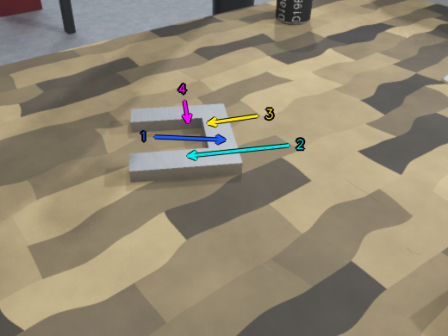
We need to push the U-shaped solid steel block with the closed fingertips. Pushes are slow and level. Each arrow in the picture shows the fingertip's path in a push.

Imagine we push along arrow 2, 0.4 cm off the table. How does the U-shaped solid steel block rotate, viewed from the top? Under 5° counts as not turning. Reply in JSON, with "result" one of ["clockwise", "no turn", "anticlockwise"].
{"result": "clockwise"}

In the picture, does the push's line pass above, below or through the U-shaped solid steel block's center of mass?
Below it

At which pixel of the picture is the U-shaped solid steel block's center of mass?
(189, 138)

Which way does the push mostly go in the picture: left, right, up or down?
left
